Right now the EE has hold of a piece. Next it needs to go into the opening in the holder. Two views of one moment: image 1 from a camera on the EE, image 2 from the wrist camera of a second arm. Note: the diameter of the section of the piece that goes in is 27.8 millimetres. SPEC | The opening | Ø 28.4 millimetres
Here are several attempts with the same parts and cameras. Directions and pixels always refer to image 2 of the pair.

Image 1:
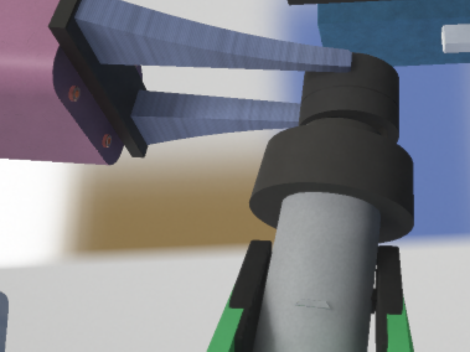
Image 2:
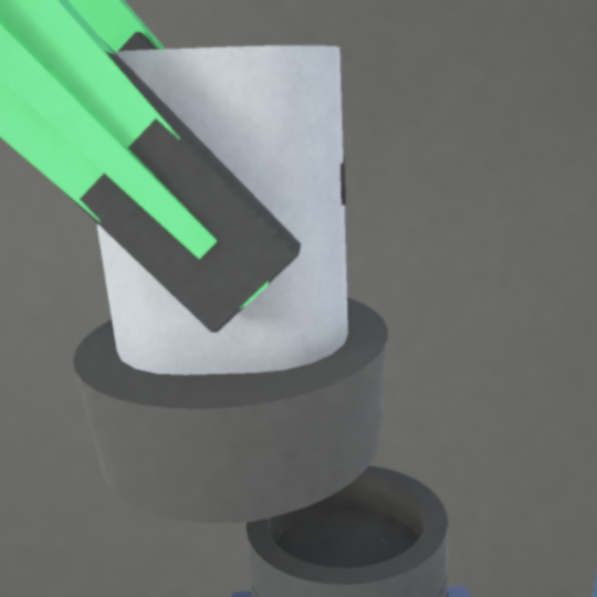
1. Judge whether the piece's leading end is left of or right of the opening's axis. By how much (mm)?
left, 17.0 mm
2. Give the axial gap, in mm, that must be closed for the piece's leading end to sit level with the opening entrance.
9.9 mm

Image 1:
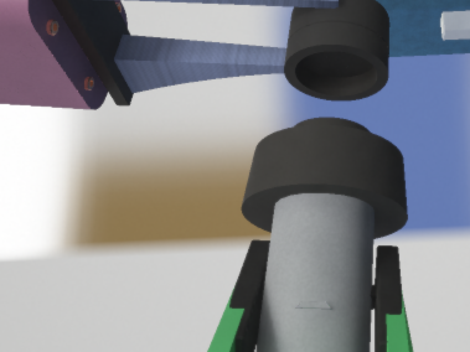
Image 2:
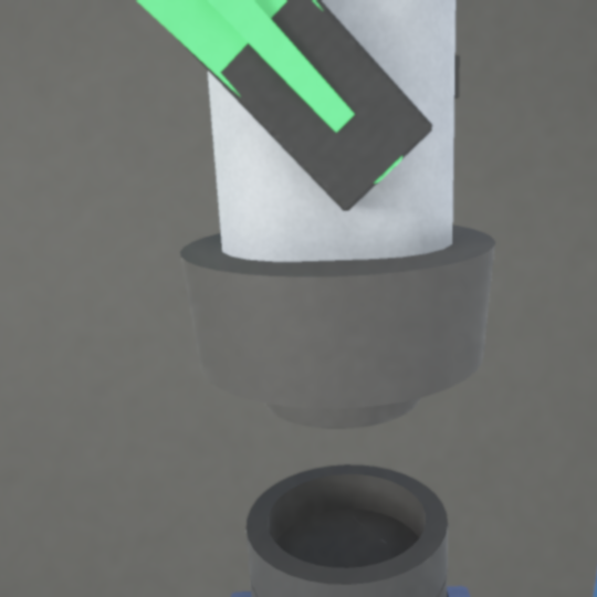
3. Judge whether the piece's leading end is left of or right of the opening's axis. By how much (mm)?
0.0 mm
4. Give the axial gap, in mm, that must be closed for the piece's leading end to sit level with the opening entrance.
23.8 mm

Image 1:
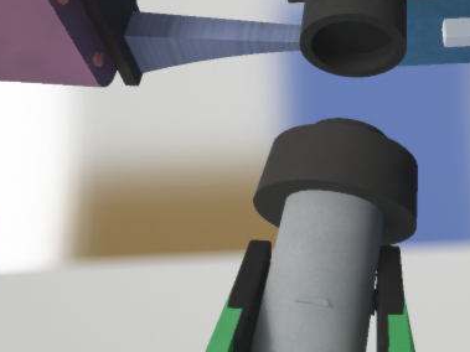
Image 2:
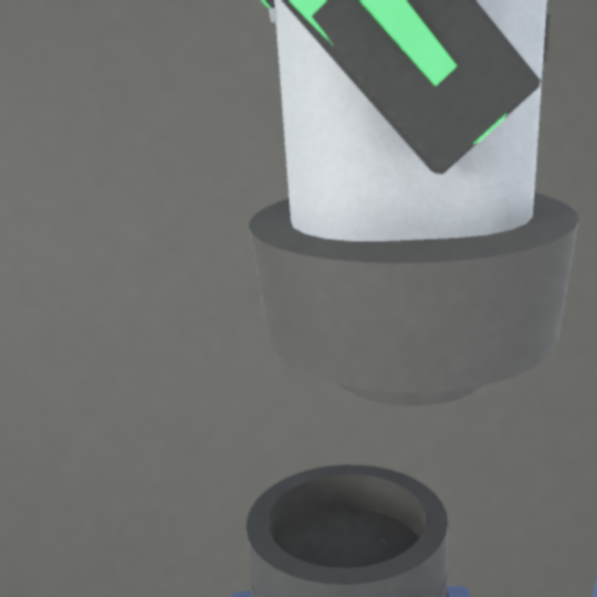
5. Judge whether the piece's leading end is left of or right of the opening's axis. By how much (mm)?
right, 11.5 mm
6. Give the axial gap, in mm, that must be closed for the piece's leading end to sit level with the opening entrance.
28.5 mm
